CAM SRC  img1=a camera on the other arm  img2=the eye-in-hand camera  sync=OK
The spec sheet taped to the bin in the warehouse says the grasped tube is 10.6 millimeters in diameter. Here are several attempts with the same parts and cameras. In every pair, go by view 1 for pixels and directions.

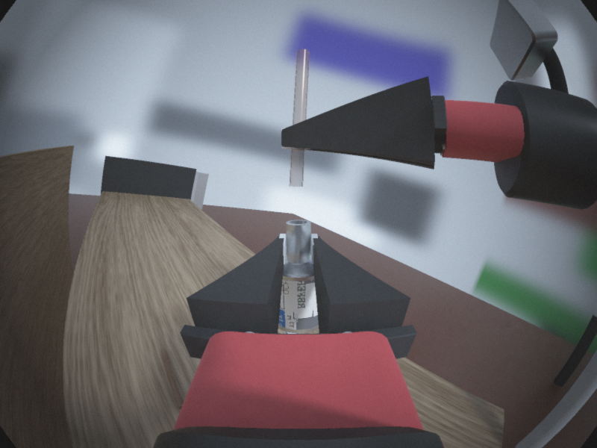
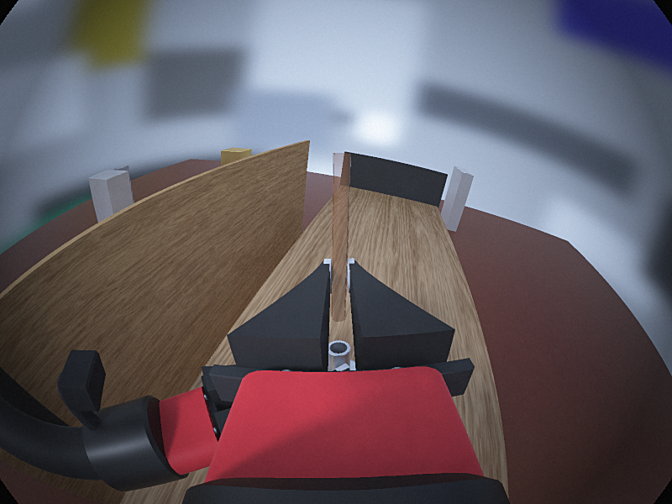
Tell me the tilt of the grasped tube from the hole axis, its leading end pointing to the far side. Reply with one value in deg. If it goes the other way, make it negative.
-0.6
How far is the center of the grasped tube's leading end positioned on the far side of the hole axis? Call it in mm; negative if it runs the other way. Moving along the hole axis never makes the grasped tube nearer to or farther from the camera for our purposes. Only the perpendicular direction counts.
+1.7
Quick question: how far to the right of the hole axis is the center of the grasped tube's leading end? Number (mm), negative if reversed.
-1.9
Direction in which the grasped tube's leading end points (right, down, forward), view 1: [-0.05, 0.98, 0.20]

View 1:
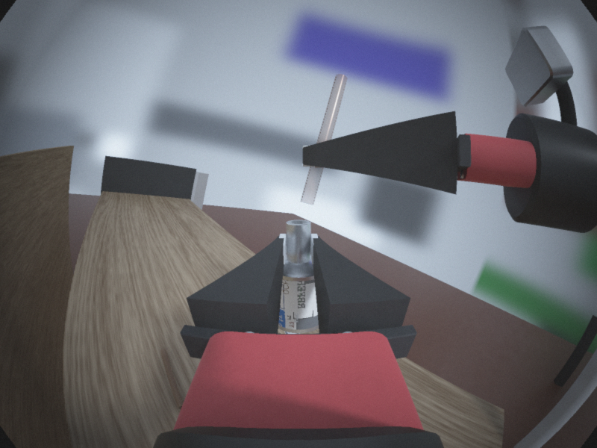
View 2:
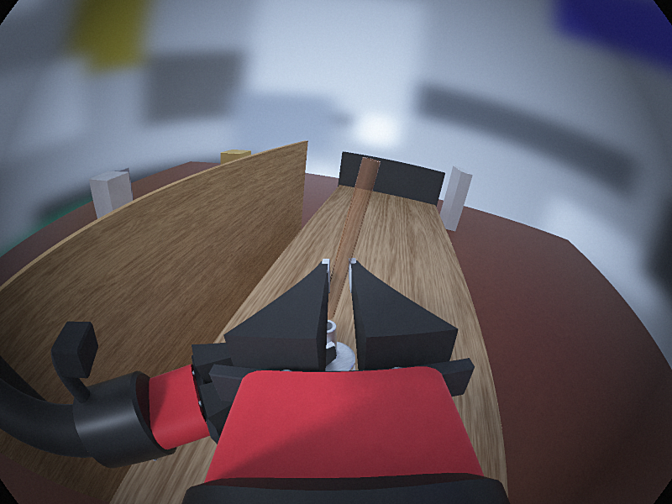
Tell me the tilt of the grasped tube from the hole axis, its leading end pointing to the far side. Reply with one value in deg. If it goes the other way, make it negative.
-8.2
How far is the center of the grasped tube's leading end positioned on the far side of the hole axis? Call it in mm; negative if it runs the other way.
0.0
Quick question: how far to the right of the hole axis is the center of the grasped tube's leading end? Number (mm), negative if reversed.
+6.5
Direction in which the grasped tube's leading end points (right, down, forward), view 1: [-0.27, 0.96, 0.07]

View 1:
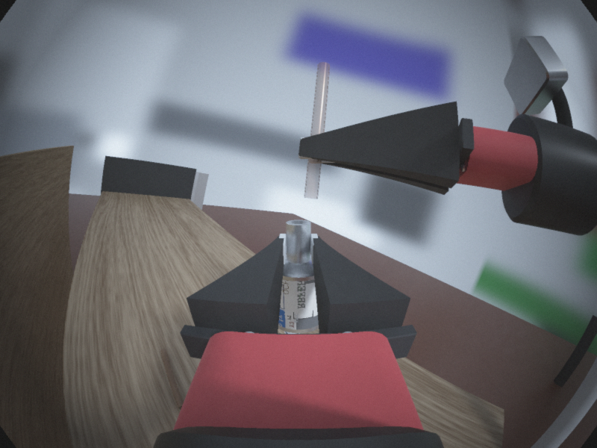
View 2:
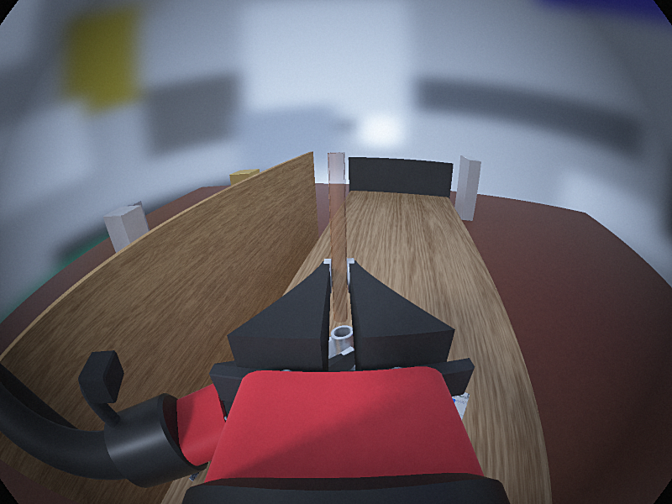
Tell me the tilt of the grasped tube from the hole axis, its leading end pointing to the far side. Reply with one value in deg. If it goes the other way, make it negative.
-6.5
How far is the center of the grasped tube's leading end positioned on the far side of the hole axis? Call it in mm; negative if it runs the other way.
-3.3
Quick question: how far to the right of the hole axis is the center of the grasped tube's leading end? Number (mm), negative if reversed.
+9.4
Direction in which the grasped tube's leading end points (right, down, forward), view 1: [-0.10, 0.99, 0.10]

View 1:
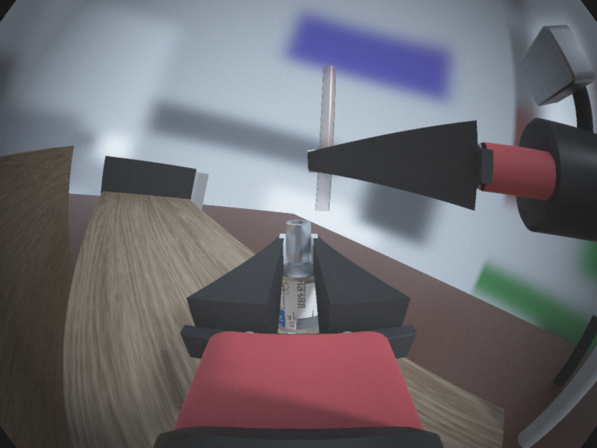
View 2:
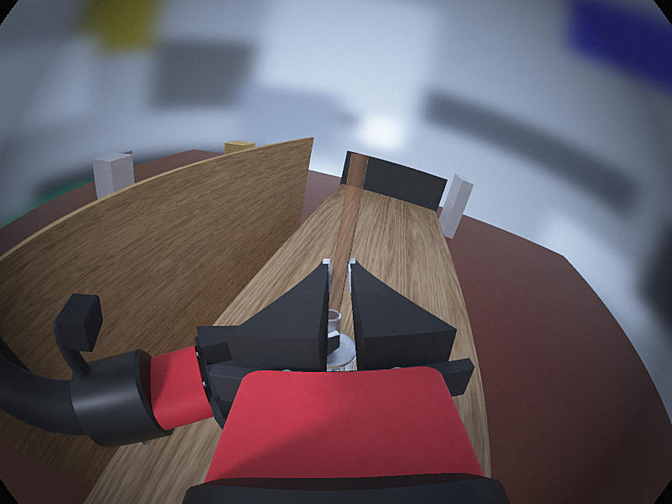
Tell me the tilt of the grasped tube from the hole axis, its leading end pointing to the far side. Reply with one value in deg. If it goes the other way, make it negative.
-5.2
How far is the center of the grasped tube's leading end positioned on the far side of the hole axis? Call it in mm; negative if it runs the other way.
-9.2
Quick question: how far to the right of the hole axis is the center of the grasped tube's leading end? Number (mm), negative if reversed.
+17.9
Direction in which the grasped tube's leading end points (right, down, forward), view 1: [-0.07, 0.99, 0.12]

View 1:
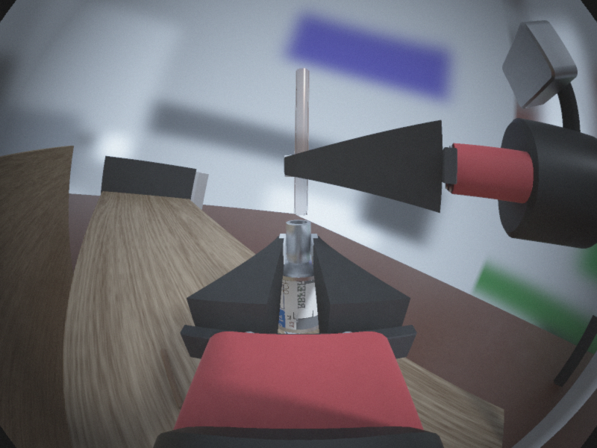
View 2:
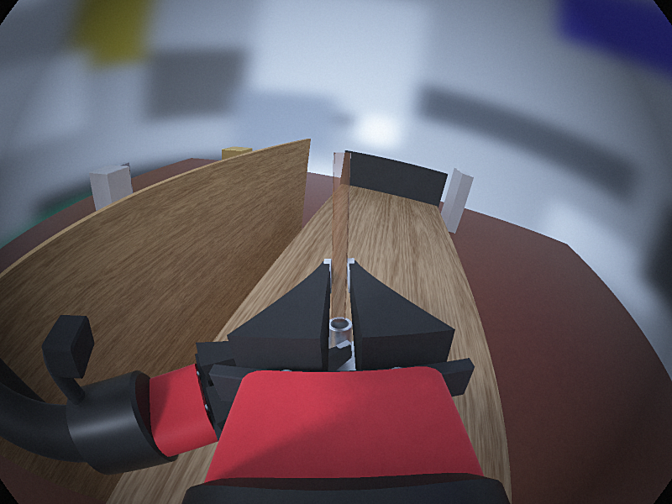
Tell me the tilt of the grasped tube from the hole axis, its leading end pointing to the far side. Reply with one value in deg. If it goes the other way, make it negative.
-1.1
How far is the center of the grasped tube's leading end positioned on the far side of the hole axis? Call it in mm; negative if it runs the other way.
-2.3
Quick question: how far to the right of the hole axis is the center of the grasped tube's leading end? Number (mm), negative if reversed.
+1.7
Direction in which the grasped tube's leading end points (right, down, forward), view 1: [-0.01, 0.98, 0.19]
